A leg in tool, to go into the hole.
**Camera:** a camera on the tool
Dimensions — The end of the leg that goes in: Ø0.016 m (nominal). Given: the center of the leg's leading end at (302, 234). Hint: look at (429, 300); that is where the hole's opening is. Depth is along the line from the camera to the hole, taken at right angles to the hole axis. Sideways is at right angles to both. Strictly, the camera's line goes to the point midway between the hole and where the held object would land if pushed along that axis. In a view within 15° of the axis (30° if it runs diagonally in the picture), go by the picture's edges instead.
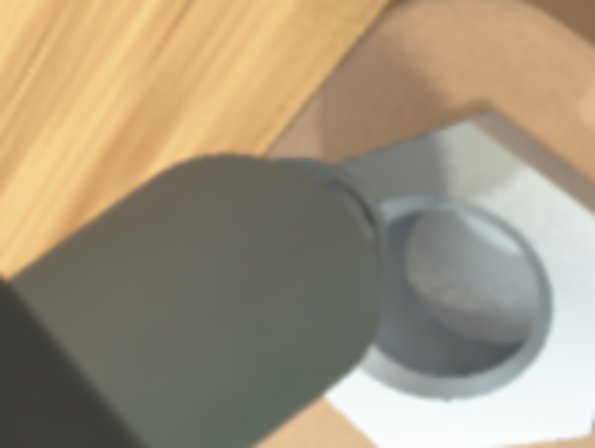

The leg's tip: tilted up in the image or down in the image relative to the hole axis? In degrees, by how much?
Up, 6 deg
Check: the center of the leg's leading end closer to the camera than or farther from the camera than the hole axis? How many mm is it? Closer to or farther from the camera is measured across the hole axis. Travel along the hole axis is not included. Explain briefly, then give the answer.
Tip at (302, 234), hole at (429, 300)
Gap along the axis ≈ 5.8 mm
Pushed straight in, it lands at (333, 220)
Its miss has a component of 37.0 px farther from the camera
Scale that way ≈ 10.52 px/mm
Offset = 37.0 / 10.52 = 3.5 mm
Answer: Farther, 3.5 mm
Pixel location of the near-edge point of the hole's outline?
(515, 260)
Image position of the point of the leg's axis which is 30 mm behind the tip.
(144, 350)
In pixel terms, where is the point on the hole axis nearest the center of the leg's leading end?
(399, 316)
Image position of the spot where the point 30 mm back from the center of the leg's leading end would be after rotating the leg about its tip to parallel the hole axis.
(114, 320)
